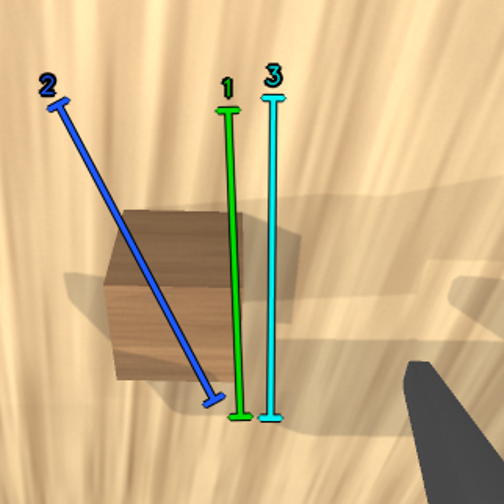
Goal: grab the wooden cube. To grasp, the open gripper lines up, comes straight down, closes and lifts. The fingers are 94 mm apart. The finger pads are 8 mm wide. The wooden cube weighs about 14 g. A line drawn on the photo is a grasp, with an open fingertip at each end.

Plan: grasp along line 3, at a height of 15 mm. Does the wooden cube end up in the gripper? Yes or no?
No
